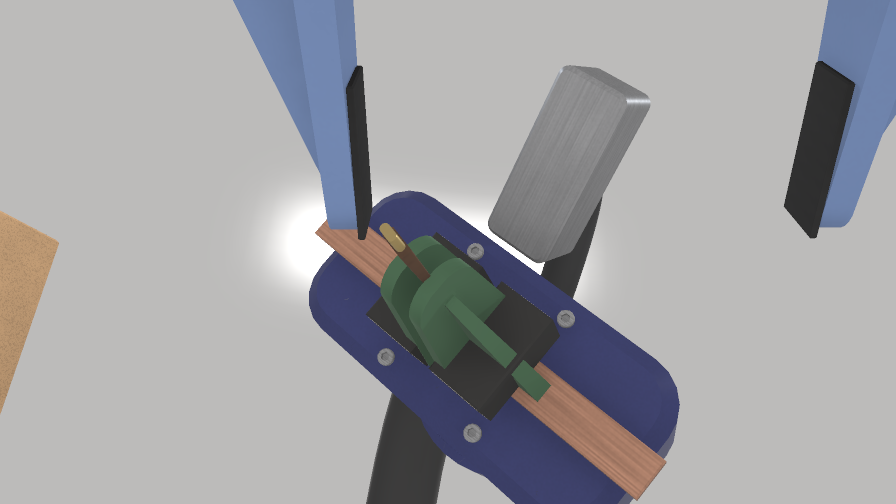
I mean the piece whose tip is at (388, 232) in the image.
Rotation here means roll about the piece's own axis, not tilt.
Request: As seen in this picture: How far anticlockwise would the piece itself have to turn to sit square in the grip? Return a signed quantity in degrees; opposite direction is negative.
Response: +12

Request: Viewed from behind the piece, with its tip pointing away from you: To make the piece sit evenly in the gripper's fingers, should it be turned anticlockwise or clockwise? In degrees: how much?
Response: 12° clockwise
